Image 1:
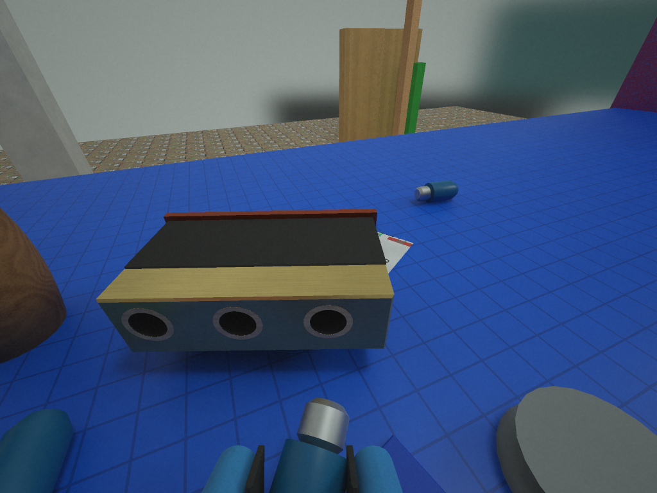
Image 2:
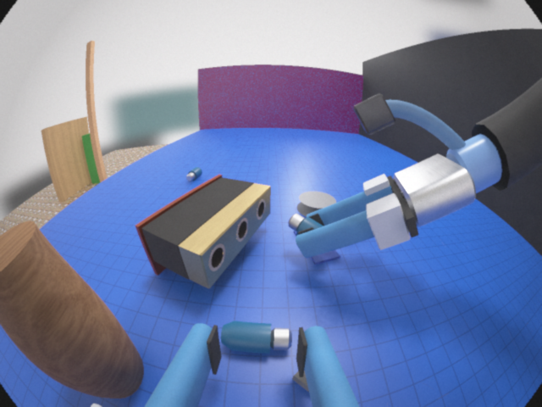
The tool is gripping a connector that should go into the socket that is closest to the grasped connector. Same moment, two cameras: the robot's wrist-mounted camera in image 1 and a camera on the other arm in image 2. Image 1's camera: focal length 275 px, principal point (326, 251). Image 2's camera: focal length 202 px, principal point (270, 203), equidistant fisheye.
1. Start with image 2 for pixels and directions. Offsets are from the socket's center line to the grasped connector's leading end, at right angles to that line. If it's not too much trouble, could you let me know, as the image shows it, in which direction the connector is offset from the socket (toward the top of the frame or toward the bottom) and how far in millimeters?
Toward the bottom of the frame, 3.2 mm
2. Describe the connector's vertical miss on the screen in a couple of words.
Too far down
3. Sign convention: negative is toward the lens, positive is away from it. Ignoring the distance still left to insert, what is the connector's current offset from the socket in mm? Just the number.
1.9
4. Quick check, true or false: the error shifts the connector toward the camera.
False
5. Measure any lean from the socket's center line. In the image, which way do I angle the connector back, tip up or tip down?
Tip down
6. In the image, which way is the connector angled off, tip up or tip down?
Tip up
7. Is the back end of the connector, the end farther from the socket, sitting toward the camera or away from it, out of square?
Toward the camera
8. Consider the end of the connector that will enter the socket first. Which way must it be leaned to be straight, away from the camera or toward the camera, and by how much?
Toward the camera, 7°
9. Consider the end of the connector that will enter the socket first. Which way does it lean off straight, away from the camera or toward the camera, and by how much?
Away from the camera, 7°
